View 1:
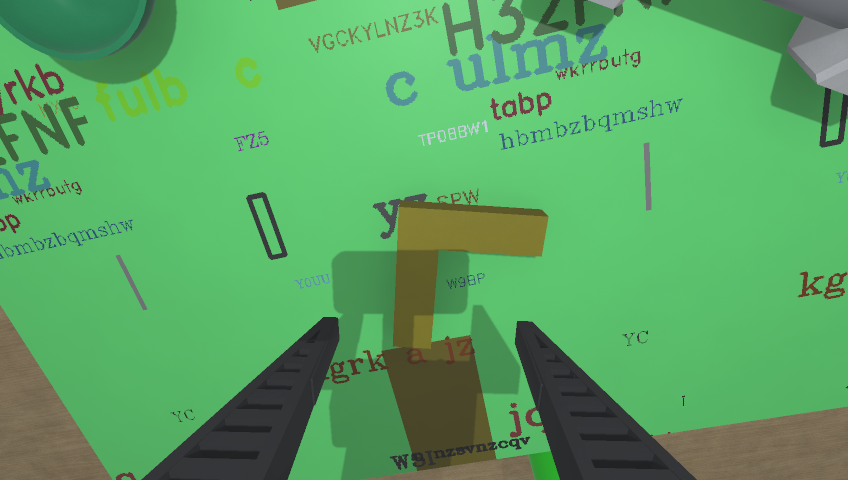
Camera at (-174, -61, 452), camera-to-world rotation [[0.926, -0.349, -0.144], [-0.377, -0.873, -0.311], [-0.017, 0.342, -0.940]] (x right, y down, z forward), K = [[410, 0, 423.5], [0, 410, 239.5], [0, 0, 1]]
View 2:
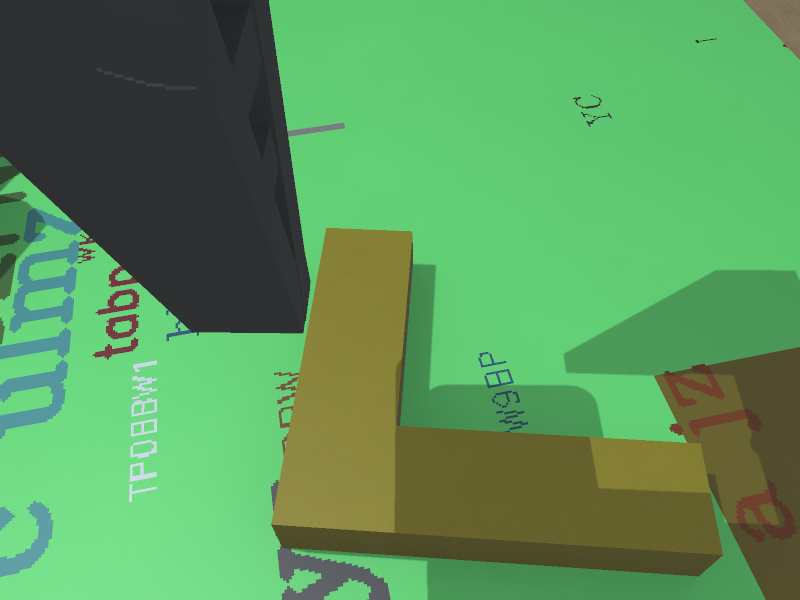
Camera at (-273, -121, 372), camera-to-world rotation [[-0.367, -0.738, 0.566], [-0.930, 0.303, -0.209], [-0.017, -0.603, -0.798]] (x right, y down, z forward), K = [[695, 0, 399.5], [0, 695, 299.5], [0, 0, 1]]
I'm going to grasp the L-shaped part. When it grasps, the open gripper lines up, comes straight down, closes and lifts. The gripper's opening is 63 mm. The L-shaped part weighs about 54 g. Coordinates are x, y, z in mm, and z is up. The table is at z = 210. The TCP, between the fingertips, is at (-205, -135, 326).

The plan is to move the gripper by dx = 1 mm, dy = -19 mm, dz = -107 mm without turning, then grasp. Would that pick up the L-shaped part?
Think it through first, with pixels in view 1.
Open fingertips: (391, 258) and (493, 260)
Their height above the table: 9 mm
Way in: clear.
The fingers overlap it by 7 mm from their tips.
Width at the pads: 24 mm
Once gripped, the pads press on it head-on.
Weight: about 54 g
Center of mass: (444, 258), 17 mm horizontally from the middle of where it's gripped
The pads can hold that.
Answer: Yes.
